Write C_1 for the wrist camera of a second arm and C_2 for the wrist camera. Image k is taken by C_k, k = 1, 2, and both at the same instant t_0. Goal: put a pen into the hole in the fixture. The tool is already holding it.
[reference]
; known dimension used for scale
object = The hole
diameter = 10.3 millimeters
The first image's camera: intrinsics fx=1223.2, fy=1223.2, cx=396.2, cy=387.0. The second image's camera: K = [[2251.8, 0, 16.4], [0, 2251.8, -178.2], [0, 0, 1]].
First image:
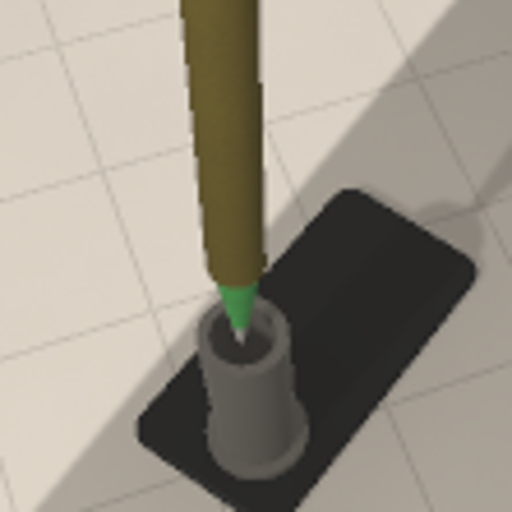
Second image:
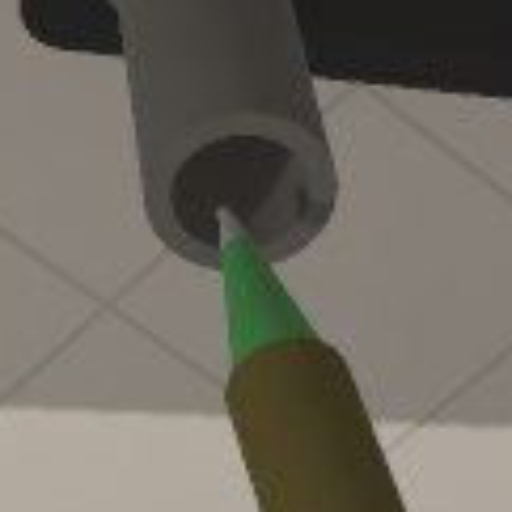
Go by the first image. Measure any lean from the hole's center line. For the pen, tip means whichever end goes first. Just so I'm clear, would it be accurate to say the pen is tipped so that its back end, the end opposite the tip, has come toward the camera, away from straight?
No
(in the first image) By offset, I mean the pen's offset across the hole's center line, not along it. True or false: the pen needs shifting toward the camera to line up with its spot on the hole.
False
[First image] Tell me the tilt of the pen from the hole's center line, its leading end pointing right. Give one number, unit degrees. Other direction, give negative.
-3
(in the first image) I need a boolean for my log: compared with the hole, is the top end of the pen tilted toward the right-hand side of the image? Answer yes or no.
yes
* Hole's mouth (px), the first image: (242, 335)
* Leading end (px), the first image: (240, 340)
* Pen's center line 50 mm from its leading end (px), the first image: (226, 105)
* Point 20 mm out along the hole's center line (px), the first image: (231, 267)
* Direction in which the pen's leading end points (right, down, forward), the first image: [-0.07, 0.51, 0.86]
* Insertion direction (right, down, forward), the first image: [-0.04, 0.43, 0.90]
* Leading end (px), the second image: (224, 210)
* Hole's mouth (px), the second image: (240, 193)
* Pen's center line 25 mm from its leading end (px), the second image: (309, 448)
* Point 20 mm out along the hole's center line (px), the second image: (277, 378)
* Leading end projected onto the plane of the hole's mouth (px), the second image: (222, 200)
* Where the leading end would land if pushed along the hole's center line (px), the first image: (241, 344)
